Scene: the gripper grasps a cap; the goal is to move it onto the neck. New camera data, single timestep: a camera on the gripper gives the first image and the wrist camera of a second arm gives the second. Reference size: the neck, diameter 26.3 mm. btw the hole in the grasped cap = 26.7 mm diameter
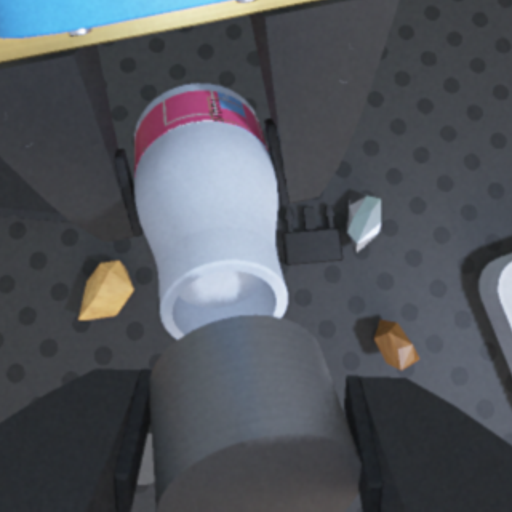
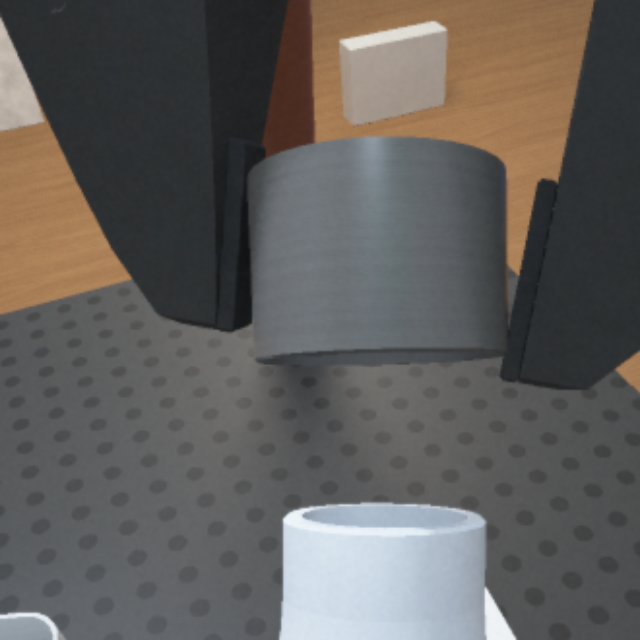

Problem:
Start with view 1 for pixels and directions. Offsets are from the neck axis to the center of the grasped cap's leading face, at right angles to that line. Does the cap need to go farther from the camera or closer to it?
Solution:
Farther from the camera, by 5.6 mm.

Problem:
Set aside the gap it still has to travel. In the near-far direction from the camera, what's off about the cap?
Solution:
It's too near the camera.

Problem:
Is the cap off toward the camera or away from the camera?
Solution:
toward the camera

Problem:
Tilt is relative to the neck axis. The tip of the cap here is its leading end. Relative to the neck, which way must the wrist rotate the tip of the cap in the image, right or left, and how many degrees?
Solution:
Right, 2 degrees
